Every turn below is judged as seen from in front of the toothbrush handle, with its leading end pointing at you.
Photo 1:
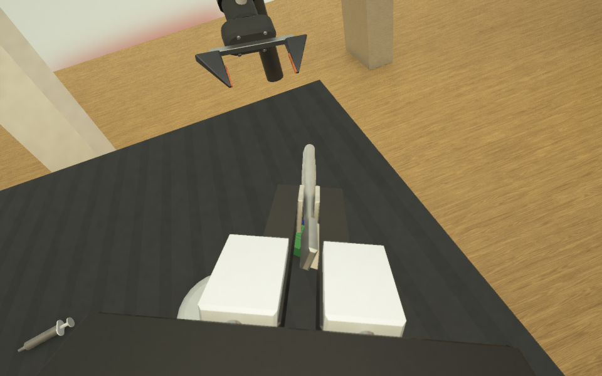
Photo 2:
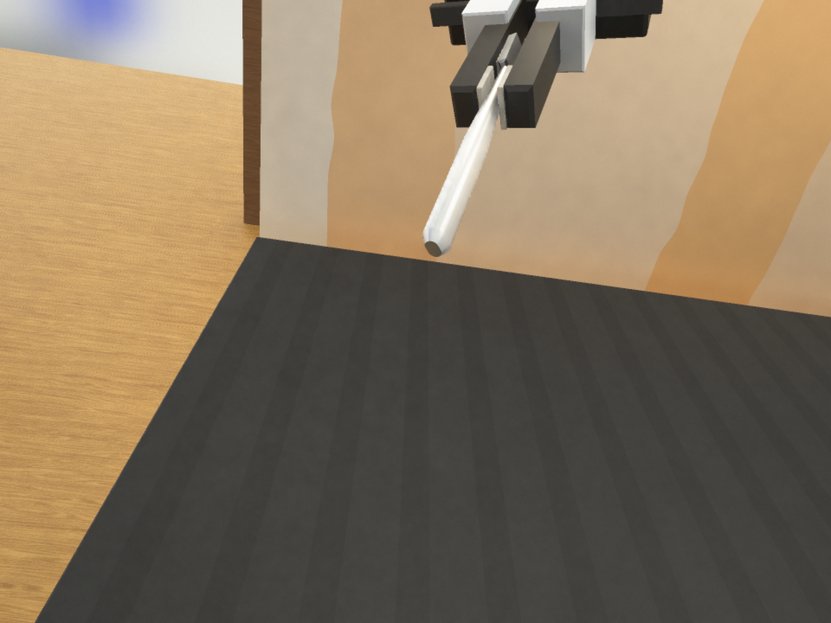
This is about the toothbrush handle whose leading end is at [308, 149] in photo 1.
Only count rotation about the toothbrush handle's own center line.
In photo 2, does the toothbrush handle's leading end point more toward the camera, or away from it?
Toward
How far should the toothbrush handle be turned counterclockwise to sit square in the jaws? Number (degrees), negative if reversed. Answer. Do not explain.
-16
